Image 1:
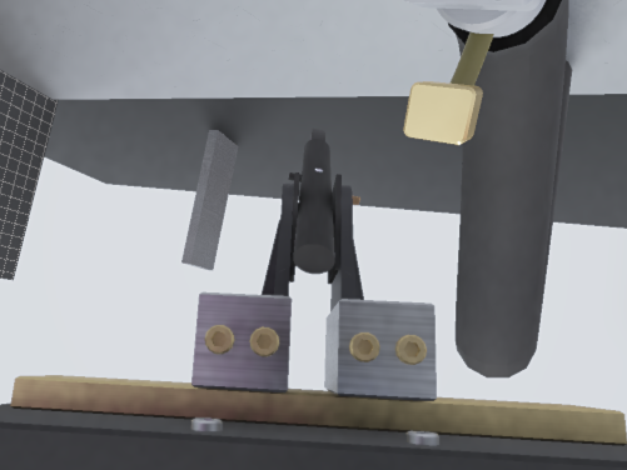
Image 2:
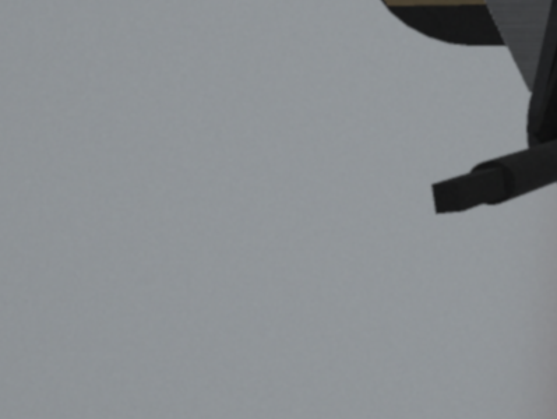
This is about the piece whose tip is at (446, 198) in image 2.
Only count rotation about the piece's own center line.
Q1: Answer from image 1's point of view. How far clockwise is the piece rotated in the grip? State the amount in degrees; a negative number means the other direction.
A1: +9
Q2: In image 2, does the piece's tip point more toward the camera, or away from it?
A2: Toward
